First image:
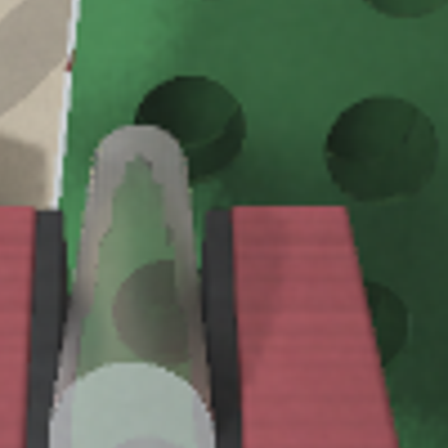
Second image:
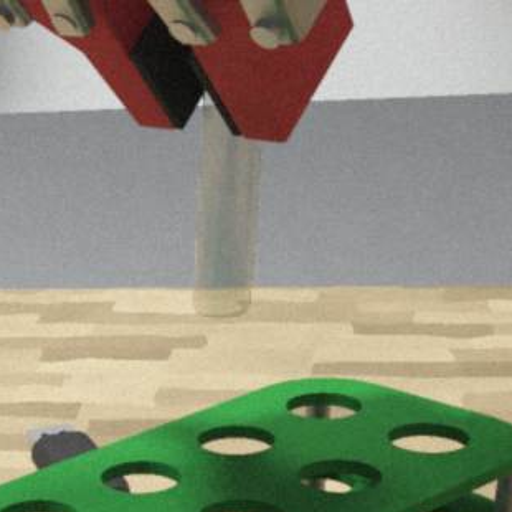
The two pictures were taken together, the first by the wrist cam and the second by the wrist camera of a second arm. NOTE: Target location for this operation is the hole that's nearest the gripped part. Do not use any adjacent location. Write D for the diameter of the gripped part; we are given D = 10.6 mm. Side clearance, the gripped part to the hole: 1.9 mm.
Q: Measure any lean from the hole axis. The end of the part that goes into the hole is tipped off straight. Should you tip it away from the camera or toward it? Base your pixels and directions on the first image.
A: toward
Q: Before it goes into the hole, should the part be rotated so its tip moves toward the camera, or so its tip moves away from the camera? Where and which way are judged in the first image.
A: It should be rotated so its tip moves toward the camera.
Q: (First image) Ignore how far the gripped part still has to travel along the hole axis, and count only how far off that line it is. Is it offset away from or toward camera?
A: Toward
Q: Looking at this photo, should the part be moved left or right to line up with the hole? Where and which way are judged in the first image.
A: It should be moved right.
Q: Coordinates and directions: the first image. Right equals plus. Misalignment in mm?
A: -6.0 mm
